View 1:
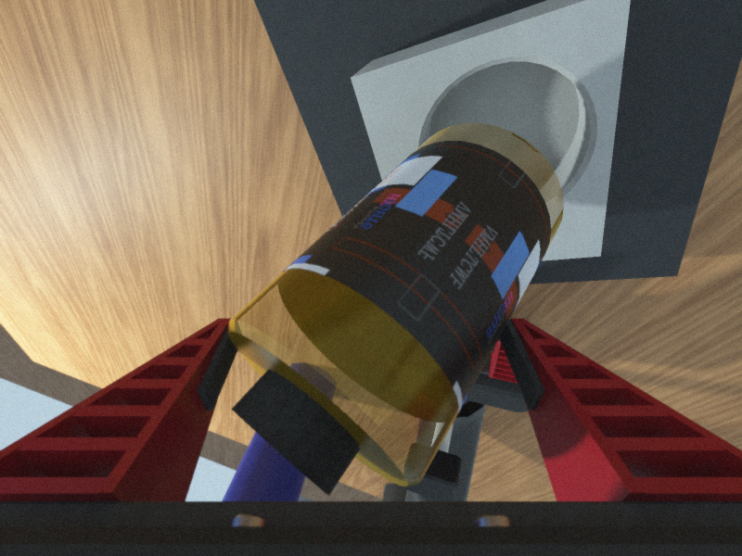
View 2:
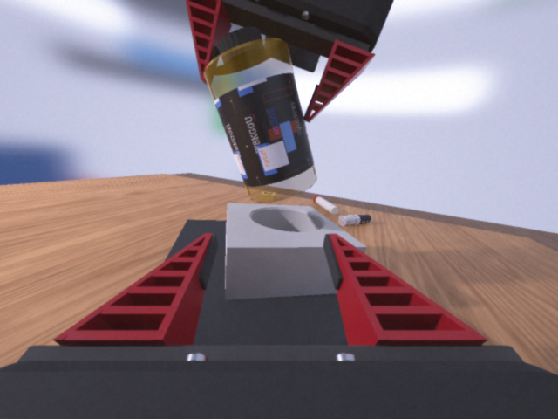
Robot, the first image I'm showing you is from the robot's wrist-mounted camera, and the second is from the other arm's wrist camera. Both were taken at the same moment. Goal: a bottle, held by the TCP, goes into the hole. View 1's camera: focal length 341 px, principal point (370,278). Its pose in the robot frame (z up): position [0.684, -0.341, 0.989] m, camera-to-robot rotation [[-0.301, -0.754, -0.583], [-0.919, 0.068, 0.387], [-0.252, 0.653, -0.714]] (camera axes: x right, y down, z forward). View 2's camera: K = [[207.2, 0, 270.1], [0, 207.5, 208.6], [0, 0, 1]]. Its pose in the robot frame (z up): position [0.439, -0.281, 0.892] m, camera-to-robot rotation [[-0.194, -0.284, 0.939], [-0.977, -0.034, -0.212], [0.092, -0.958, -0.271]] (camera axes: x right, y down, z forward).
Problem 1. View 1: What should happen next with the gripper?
Tilt the bottle's rear end 23.0° to the right and 4.9° toward the viewer, pivoting on its leading end. Shift the bottle 0.8 cm to the right and 0.6 cm toward the viewer. Then guide it straight in.
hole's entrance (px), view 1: (500,153)
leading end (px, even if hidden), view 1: (479,198)
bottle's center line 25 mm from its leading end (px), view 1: (449,236)
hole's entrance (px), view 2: (287,217)
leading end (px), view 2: (283,188)
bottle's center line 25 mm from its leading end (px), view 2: (275,160)
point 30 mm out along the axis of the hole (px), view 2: (290,186)
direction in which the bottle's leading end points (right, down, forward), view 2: [0.30, 0.88, 0.37]
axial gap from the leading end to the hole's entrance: 2.9 cm
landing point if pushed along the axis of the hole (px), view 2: (279,219)
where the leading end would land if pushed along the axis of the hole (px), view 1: (481,167)
